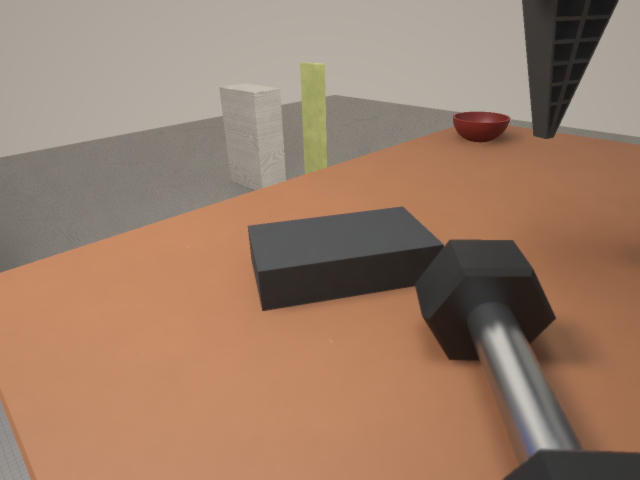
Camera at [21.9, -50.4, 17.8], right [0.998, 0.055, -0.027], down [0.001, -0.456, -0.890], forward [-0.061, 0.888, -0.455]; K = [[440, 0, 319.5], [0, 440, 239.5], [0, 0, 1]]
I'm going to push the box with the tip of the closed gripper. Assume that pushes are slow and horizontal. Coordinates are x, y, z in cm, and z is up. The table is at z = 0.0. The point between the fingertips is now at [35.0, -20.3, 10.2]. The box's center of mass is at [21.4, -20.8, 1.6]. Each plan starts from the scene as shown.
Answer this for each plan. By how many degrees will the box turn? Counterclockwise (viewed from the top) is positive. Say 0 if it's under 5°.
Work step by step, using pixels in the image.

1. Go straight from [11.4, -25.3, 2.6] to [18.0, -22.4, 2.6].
Center of mass: [340, 253]
Path: [191, 271] to [293, 251]
The line of the push goes through the center of mass.
That leaves almost no lever to turn it.
Answer: 0

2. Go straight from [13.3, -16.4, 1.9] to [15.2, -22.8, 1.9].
Center of mass: [340, 253]
Path: [246, 224] to [254, 261]
Looking along the push, its line passes 6.5 cm right of the center of mass.
Pushing on the right turns it counterclockwise.
Answer: 23

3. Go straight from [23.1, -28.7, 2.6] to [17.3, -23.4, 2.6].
Center of mass: [340, 253]
Path: [366, 301] to [281, 257]
Looking along the push, its line passes 4.7 cm left of the center of mass.
Pushing on the left turns it clockwise.
Answer: -22

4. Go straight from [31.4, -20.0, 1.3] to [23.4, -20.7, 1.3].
Center of mass: [340, 253]
Path: [470, 251] to [366, 255]
The line of the push goes through the center of mass.
That leaves almost no lever to turn it.
Answer: 0

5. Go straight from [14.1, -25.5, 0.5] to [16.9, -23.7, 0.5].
Center of mass: [340, 253]
Path: [233, 299] to [277, 285]
The line of the push goes through the center of mass.
That leaves almost no lever to turn it.
Answer: 0
